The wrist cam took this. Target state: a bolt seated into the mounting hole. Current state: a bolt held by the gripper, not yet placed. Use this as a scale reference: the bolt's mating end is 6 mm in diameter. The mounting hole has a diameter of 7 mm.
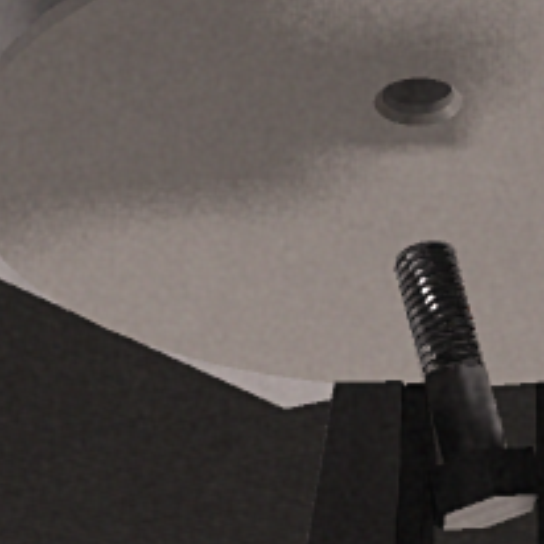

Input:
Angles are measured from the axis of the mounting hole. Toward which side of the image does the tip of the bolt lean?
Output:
Left
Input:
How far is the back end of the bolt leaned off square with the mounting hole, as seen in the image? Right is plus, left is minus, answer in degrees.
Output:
11°
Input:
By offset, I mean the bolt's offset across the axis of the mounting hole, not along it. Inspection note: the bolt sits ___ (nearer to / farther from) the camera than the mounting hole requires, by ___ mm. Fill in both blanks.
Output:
Nearer to, 0.9 mm
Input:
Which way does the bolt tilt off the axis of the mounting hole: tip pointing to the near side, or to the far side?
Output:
Far side
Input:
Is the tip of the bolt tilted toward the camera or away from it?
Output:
away
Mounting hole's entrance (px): [418, 102]
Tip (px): [423, 255]
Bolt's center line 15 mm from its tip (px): [461, 403]
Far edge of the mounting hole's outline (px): [419, 121]
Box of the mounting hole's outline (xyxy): [382, 82, 454, 121]
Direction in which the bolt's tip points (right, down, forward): [-0.24, -0.93, 0.27]
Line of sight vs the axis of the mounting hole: 59°
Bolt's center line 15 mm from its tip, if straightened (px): [430, 410]
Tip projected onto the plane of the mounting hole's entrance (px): [417, 97]
